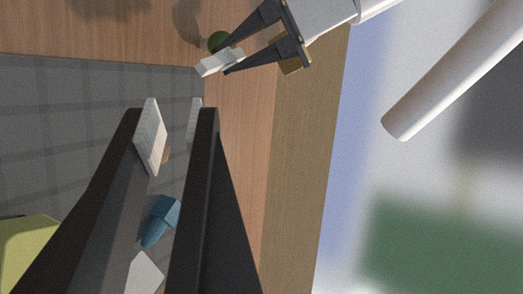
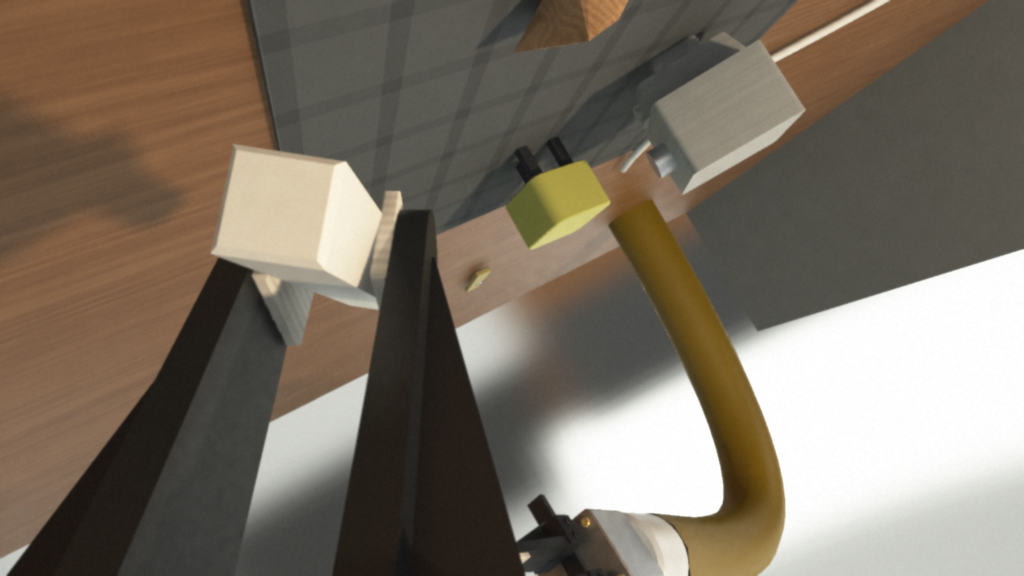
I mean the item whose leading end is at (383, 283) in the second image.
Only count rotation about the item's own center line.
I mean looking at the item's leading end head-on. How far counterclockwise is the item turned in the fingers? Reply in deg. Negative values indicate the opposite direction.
9
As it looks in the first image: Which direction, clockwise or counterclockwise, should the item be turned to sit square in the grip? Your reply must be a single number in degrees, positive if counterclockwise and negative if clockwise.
-9
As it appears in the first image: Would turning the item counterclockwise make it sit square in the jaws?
No
